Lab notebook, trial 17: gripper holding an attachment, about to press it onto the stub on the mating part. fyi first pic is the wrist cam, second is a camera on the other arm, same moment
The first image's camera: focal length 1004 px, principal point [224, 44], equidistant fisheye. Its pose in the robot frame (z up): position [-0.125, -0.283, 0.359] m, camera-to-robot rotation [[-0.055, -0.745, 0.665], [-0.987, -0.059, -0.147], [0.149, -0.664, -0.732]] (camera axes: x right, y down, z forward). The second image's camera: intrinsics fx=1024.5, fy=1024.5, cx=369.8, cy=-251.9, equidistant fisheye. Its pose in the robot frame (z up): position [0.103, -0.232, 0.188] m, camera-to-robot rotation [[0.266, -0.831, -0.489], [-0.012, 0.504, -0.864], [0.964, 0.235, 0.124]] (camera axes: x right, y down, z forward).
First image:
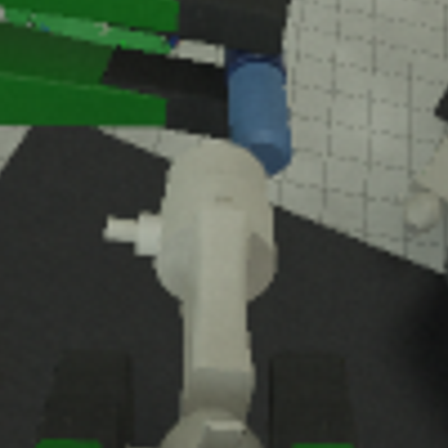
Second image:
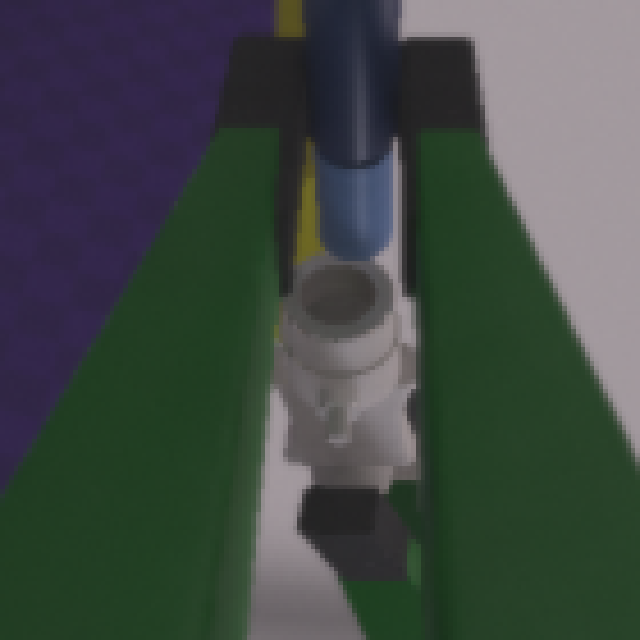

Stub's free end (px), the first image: [262, 159]
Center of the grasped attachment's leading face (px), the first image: [217, 181]
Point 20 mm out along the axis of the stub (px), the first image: [267, 239]
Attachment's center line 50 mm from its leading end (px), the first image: [212, 415]
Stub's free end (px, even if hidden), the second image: [355, 238]
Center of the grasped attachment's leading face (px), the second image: [337, 293]
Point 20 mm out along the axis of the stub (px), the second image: [356, 309]
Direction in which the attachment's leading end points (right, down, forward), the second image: [-0.02, -0.91, -0.41]
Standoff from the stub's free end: 4 mm
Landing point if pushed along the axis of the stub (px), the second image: [336, 279]
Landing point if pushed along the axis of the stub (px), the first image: [216, 166]

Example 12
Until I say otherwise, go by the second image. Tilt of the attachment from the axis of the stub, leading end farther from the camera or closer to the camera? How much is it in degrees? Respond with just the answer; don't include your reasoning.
Farther, 1.4°

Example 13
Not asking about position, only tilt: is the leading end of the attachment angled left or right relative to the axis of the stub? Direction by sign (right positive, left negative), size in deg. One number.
-1.1

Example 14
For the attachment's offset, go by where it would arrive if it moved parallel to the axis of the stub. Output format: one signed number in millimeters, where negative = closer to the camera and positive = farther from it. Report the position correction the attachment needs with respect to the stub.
7

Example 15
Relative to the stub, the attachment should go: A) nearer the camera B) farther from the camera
B
